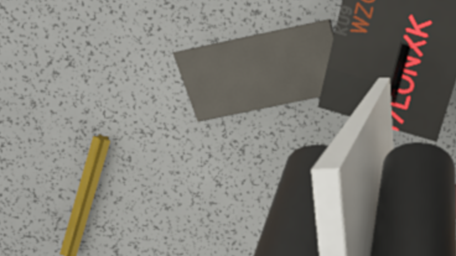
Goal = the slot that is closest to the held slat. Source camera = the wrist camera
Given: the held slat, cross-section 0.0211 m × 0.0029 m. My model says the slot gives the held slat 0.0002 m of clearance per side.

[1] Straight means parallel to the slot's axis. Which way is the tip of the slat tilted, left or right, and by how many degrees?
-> Left, 3 degrees

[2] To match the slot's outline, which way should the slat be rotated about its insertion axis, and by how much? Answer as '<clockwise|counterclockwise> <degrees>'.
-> clockwise 18

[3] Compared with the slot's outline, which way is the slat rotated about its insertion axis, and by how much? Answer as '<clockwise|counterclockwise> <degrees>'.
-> counterclockwise 18

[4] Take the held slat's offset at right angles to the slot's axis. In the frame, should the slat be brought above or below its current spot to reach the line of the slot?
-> Above

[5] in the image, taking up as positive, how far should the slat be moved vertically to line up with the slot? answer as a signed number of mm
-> +4.6 mm

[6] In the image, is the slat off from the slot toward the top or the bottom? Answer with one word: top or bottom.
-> bottom

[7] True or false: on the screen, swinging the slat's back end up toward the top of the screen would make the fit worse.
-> True
